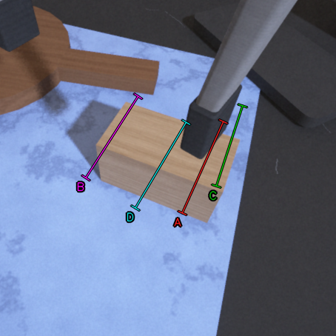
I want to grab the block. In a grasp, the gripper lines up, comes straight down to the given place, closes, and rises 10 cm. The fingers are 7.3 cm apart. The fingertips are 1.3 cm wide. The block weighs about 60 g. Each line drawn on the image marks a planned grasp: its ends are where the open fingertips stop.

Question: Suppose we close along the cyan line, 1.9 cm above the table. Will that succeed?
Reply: Yes
